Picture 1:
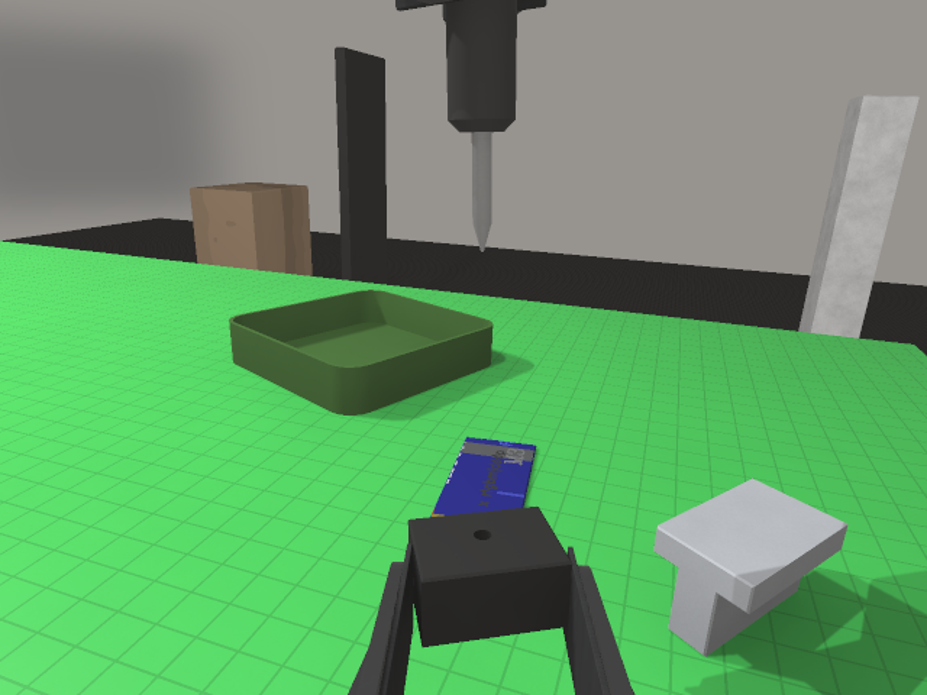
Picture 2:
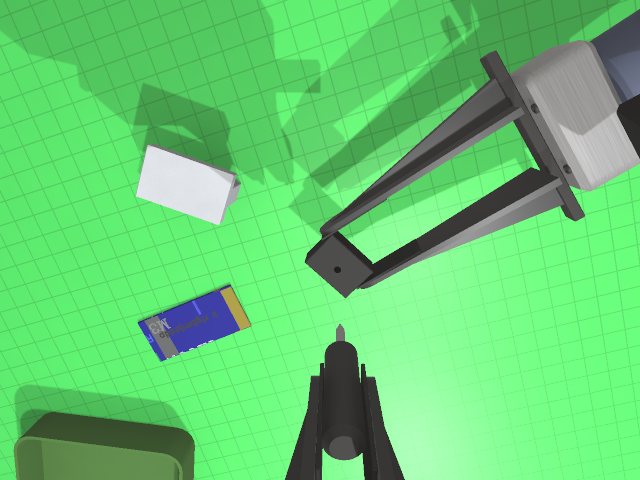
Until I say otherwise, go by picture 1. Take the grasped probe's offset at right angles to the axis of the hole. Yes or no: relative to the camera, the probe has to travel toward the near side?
No

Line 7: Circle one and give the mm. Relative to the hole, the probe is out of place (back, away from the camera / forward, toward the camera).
Forward, toward the camera, 2.7 mm

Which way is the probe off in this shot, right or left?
It's off to the left.

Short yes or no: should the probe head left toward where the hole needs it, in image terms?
No

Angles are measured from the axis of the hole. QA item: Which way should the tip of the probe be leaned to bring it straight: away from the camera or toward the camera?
The tip should be leaned 2° toward the camera.

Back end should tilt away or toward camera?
away
